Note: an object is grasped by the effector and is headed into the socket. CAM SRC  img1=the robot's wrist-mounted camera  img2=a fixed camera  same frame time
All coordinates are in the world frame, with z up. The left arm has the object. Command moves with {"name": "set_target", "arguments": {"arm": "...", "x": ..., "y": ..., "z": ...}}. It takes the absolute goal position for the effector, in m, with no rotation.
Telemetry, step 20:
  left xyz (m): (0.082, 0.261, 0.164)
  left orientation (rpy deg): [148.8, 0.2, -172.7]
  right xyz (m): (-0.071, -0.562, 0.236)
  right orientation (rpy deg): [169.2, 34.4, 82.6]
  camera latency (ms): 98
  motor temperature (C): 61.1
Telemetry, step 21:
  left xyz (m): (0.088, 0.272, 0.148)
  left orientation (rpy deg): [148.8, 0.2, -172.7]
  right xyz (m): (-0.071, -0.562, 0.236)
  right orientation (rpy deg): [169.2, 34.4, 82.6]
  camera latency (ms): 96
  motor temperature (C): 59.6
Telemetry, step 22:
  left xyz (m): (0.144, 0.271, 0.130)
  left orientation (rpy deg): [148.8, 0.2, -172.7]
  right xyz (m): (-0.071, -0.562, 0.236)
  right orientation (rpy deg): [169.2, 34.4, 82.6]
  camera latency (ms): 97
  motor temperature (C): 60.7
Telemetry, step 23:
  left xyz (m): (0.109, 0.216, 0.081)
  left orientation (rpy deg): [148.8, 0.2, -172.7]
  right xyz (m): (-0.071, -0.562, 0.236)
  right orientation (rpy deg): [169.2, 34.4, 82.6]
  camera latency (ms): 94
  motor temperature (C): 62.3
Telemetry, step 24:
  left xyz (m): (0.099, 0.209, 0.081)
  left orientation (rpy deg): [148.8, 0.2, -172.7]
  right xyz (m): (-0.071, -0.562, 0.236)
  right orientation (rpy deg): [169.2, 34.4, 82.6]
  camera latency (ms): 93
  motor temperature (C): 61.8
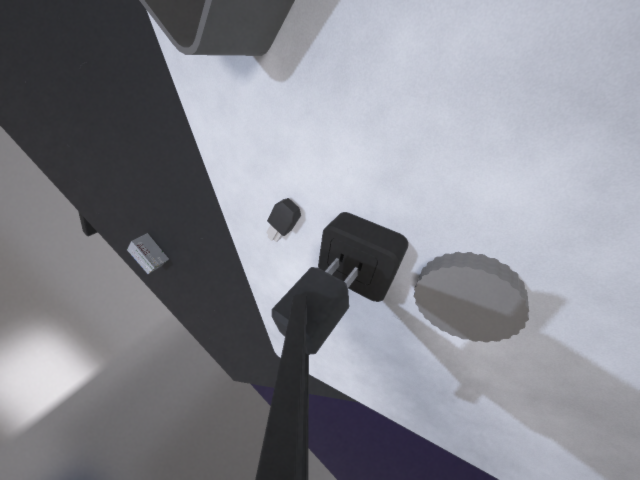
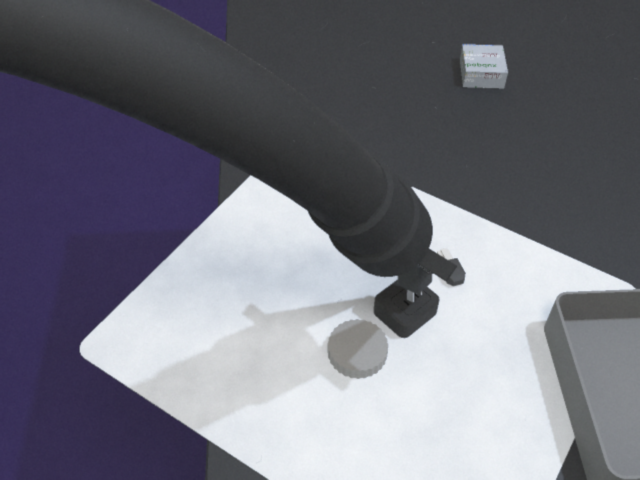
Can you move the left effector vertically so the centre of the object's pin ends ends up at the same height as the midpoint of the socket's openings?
{"name": "set_target", "arguments": {"arm": "left", "x": 0.099, "y": 0.209, "z": 0.073}}
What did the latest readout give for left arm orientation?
[148.8, 0.2, -172.7]
